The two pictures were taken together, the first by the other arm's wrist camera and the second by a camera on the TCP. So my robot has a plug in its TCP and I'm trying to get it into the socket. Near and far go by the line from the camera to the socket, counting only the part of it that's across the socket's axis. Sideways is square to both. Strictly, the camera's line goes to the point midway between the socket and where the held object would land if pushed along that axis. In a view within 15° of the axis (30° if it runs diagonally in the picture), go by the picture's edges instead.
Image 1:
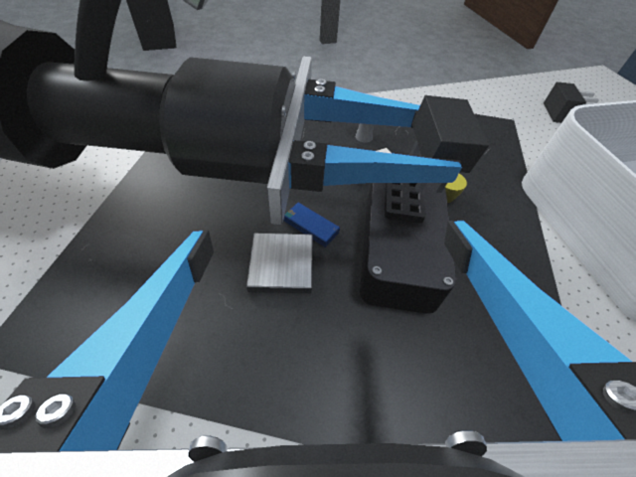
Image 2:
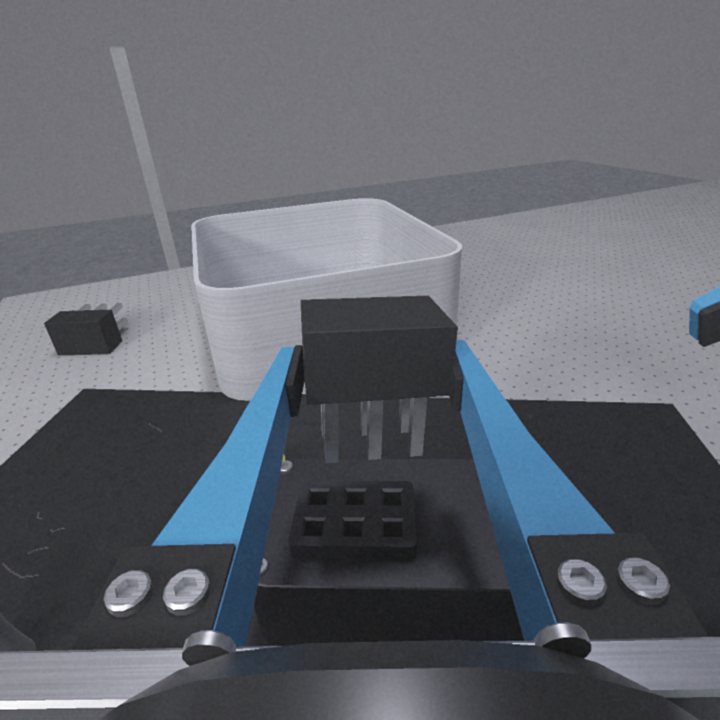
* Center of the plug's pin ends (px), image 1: (423, 174)
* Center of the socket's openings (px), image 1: (405, 194)
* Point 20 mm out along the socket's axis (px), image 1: (413, 171)
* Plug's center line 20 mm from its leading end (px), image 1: (437, 150)
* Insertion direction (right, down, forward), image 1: [-0.05, 0.61, 0.79]
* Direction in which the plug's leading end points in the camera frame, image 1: [-0.14, 0.55, 0.82]
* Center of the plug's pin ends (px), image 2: (370, 443)
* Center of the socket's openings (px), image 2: (354, 511)
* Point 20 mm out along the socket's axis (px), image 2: (350, 463)
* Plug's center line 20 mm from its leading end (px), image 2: (371, 383)
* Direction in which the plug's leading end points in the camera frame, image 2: [-0.01, 0.91, 0.42]
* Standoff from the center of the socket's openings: 23.2 mm
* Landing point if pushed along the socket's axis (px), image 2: (372, 498)
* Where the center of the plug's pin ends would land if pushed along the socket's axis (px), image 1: (413, 201)
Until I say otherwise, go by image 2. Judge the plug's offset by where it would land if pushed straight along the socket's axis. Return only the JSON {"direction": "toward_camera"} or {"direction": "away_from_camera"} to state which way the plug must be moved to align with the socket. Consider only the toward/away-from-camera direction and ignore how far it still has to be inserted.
{"direction": "toward_camera"}
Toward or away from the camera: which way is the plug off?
Away from the camera
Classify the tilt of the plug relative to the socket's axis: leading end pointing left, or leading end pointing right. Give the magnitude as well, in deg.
Left, 4°
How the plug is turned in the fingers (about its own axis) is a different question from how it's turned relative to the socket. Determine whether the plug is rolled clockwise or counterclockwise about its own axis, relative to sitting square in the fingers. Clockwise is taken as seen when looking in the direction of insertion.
Counterclockwise
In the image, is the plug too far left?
No
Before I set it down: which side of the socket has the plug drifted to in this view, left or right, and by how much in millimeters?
Right, 6.1 millimeters
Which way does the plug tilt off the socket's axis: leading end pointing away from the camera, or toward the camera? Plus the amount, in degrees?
Toward, 6°
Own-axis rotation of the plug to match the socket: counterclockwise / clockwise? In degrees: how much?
Clockwise, 11°
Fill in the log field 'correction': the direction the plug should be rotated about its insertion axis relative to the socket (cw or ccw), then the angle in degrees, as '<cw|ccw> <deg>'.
cw 11
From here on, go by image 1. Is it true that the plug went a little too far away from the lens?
No
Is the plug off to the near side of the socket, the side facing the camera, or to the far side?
near
